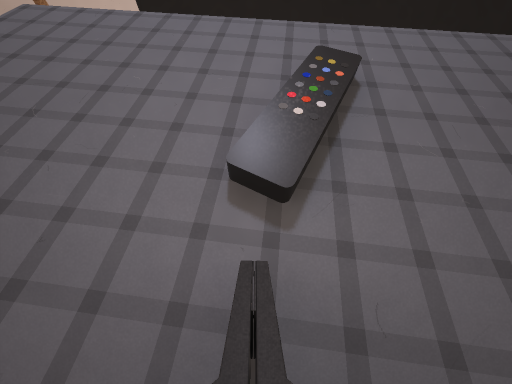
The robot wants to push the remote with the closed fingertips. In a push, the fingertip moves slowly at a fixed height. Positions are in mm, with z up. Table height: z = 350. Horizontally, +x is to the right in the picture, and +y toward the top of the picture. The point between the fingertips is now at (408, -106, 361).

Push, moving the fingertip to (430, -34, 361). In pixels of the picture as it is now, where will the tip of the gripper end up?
(288, 161)

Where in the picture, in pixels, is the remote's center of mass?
(305, 106)

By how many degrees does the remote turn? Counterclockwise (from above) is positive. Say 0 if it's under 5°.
0
